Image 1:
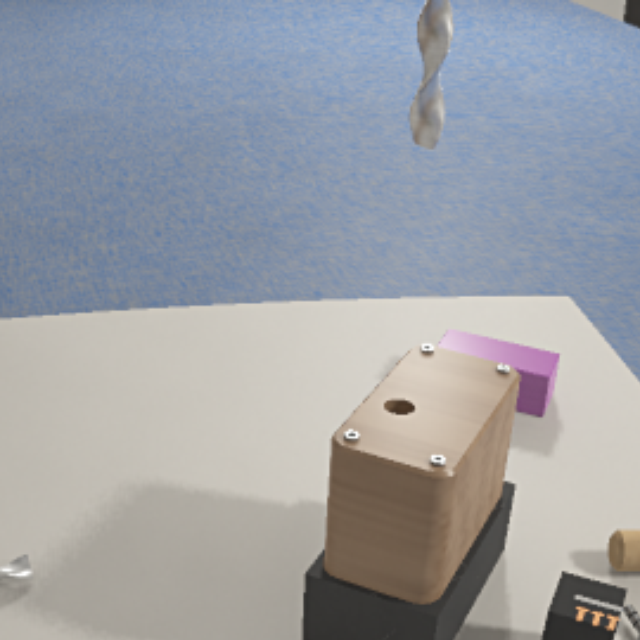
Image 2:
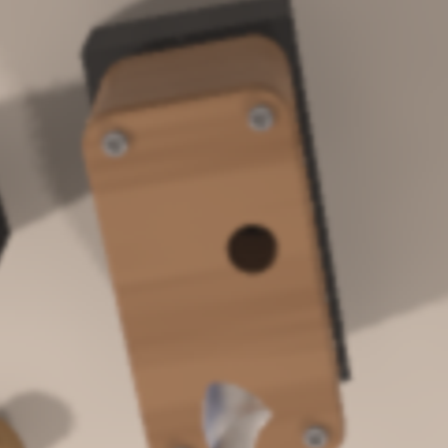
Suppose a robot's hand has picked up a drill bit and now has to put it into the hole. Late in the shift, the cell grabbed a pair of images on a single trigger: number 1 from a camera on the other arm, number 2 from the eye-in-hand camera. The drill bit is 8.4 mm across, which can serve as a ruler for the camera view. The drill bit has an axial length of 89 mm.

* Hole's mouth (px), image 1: (399, 406)
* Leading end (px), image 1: (424, 144)
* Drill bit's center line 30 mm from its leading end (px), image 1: (435, 21)
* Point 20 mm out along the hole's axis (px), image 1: (405, 341)
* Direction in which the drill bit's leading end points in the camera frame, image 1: [-0.05, 0.80, 0.60]
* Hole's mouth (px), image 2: (252, 249)
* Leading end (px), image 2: (237, 402)
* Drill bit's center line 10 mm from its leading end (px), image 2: (237, 437)
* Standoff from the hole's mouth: 75.1 mm
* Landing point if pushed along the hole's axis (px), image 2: (237, 228)
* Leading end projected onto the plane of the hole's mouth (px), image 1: (400, 414)

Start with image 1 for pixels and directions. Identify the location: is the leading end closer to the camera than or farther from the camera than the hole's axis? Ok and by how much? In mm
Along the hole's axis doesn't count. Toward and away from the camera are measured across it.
Closer, 4.3 mm

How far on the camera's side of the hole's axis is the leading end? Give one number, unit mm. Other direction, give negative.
4.3

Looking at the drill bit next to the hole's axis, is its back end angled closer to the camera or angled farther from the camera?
Farther

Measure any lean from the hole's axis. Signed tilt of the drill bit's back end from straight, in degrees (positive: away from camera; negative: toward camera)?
+2.0°

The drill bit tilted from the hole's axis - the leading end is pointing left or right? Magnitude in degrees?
Left, 0.8°
